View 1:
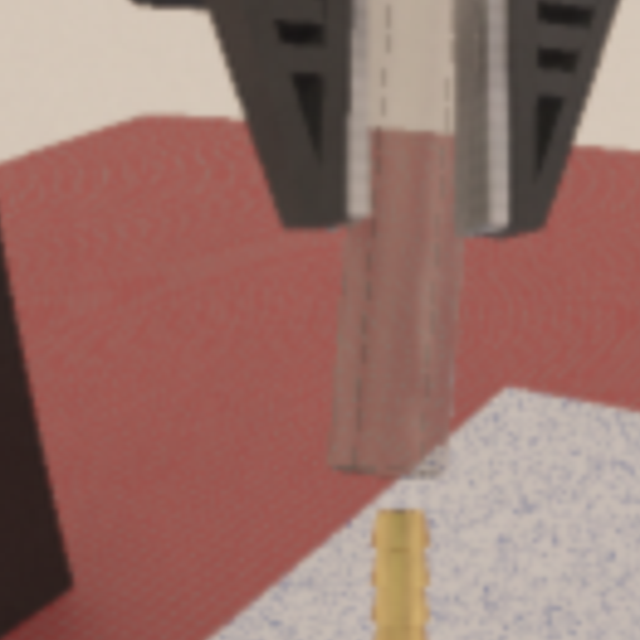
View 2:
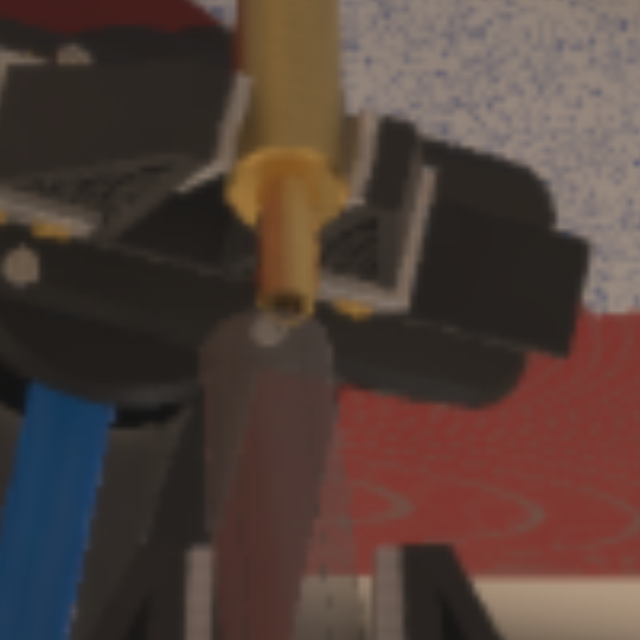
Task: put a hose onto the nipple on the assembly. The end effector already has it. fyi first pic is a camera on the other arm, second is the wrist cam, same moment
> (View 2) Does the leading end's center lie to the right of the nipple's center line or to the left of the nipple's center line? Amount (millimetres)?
Left, 1.7 mm
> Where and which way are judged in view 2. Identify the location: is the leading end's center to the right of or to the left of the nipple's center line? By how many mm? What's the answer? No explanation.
Left, 1.7 mm
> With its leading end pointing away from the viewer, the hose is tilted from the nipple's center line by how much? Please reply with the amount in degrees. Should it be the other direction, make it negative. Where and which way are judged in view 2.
-2
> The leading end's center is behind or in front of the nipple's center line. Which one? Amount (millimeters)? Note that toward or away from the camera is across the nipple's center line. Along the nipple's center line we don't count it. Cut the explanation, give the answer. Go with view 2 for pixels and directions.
Behind, 1.1 mm
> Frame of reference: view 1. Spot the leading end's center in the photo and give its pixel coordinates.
[387, 471]
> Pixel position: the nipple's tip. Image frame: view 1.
[400, 511]
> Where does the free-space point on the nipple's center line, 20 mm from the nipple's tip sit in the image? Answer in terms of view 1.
[400, 295]
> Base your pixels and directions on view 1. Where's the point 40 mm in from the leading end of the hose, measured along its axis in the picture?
[419, 43]
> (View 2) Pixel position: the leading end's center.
[266, 349]
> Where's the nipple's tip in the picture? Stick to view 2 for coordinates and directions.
[287, 308]
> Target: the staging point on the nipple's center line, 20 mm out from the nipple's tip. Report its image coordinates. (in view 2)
[286, 498]
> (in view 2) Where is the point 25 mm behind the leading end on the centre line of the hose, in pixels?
[287, 607]
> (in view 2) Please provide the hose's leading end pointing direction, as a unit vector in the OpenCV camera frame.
[-0.08, -0.66, 0.75]
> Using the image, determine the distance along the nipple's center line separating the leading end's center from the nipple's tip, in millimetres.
3.8 mm
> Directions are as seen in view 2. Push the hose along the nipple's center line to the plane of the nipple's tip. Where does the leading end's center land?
[267, 316]
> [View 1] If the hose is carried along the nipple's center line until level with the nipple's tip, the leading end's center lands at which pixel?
[387, 512]
